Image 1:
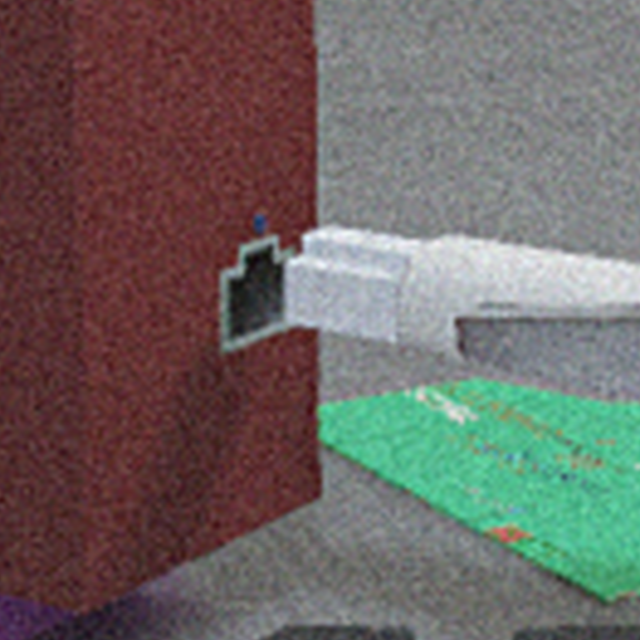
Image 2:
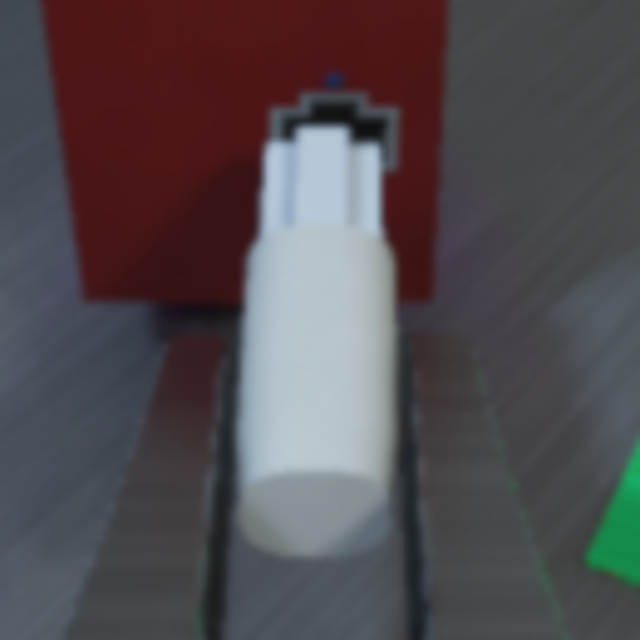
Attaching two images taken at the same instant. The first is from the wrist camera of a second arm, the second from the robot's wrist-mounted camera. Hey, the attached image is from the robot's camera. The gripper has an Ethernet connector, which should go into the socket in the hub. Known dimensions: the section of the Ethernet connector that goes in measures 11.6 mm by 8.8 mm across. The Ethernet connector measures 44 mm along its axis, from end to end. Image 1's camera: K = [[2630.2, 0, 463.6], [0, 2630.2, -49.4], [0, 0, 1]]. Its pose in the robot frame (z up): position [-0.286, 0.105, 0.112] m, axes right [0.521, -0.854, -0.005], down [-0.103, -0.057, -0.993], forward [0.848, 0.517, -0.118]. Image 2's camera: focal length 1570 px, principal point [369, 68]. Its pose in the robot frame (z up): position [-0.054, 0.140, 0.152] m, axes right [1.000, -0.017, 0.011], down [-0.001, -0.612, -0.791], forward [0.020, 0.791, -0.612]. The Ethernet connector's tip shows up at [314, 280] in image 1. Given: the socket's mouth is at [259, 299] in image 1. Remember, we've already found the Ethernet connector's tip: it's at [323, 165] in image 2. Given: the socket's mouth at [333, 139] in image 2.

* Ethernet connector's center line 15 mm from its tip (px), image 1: [431, 300]
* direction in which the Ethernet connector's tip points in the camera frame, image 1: [-0.85, -0.07, 0.52]
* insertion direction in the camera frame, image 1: [-0.85, -0.06, 0.52]
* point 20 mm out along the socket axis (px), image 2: [333, 267]
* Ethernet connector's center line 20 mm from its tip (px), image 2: [320, 306]
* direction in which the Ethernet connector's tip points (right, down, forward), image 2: [-0.01, -0.63, 0.78]
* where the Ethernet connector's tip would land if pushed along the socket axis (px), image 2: [323, 116]
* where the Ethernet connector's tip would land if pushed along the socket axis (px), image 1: [253, 271]
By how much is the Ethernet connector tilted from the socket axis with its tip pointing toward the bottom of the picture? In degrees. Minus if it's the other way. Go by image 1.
-1
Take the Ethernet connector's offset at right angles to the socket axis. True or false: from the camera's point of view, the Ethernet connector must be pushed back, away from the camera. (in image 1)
True
